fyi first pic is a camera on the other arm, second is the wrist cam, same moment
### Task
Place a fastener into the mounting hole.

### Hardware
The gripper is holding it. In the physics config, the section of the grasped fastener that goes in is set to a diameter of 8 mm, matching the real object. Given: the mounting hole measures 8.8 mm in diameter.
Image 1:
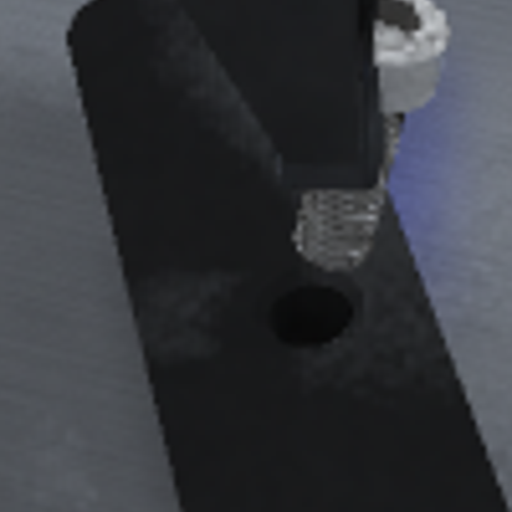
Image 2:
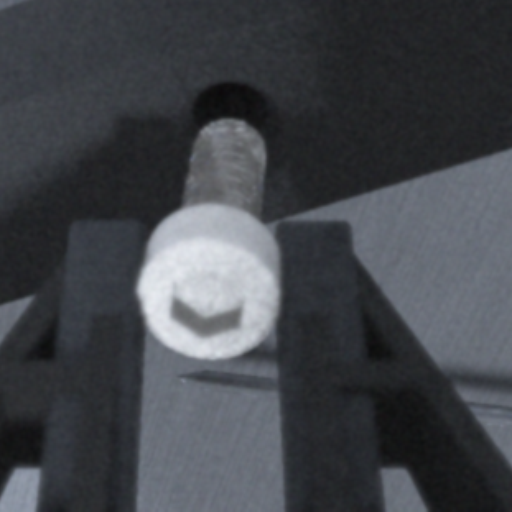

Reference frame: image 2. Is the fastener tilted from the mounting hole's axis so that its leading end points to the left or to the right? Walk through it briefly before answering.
Leading end at (229, 150)
20 mm back along its center line: (215, 247)
If it were straight, that would be at (232, 290)
The difference has a component of 15.7 px to the left
At about 10.59 px/mm, that's 15.7 / 10.59 = 1.5 mm
Its back end leans asin(1.5 / 20) = 4° that way, so its leading end points to the right
Answer: Right
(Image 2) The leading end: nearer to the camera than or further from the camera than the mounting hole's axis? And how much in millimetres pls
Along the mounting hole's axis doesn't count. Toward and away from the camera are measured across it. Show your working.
Image 2: leading end at (229, 150), mounting hole at (229, 119)
Image 1: leading end at (332, 244), mounting hole at (308, 306)
Let g be the gap along the axis, d the offset away from image 2's camera, and s the offset to the right in image 2
s ≈ -0.1 mm
In image 2 it looks 3.4 mm out along the axis: 0.65 g + 0.76 d = 3.4
In image 1 it looks 3.3 mm across the axis (right is positive): -0.96 d - 0.27 s = 3.3
Solving: g = 9.2 mm, d = -3.4 mm
Answer: Nearer, 3.4 mm
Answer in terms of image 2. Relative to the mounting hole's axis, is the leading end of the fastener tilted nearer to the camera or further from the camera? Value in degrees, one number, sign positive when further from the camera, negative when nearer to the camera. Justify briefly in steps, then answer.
Leading end at (229, 150)
20 mm back along its center line: (215, 247)
If it were straight, that would be at (232, 290)
The difference has a component of 37.3 px nearer to the camera
At about 7.32 px/mm, that's 37.3 / 7.32 = 5.1 mm
Its back end leans asin(5.1 / 20) = 15° that way, so its leading end points further from the camera
Answer: 15
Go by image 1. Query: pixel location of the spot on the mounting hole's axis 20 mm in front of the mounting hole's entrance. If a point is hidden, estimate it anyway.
(287, 166)
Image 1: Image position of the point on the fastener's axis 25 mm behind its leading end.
(377, 52)
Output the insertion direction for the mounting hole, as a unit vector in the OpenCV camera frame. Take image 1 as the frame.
[-0.01, 0.72, 0.70]
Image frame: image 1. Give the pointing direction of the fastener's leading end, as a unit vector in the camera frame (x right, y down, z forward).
[-0.26, 0.73, 0.63]
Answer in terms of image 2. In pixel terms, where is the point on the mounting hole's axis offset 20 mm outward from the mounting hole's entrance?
(232, 245)
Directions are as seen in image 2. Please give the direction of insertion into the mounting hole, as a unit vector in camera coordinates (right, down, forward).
[0.00, -0.60, 0.80]
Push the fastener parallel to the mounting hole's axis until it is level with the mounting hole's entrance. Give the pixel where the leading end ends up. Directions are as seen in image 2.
(228, 96)
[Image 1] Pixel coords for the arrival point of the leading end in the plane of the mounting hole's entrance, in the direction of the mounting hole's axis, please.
(341, 307)
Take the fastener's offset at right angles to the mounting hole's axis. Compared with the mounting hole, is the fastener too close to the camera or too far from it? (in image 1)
Too close
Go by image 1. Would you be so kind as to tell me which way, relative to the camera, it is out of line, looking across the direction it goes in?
Toward the camera
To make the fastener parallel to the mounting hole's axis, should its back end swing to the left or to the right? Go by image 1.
Left
